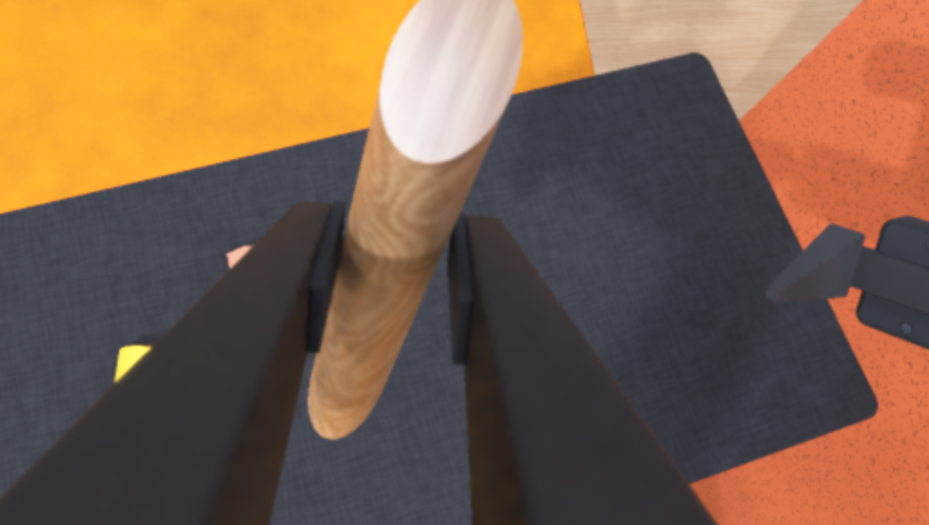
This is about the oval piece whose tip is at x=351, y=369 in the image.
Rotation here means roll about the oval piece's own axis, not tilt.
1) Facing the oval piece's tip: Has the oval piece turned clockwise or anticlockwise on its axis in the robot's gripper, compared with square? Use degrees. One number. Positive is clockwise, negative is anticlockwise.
-15

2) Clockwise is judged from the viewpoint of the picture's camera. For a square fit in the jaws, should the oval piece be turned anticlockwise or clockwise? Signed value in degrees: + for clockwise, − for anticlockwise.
-15

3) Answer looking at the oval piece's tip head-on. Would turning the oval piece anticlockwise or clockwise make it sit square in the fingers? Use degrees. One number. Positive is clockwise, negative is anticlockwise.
15

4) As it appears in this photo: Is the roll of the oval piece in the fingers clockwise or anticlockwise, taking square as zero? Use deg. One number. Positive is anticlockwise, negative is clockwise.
-15

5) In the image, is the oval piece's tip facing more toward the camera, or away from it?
away
